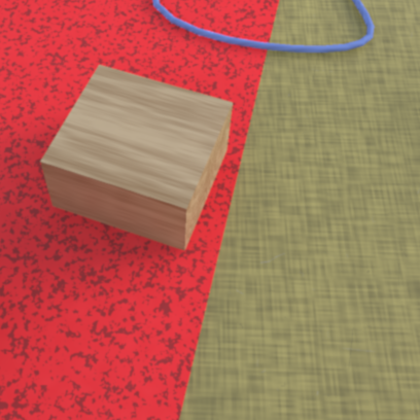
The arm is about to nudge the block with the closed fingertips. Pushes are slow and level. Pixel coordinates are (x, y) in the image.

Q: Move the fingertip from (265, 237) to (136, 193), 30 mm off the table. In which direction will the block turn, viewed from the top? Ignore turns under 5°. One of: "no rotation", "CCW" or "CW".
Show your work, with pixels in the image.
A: In the image, it goes mostly left.
The center of mass is at (140, 155). Projected to the push's height, it's at (139, 139).
The push's line passes below the center of mass.
Pushing left, below the center of mass, turns it clockwise.
Answer: CW
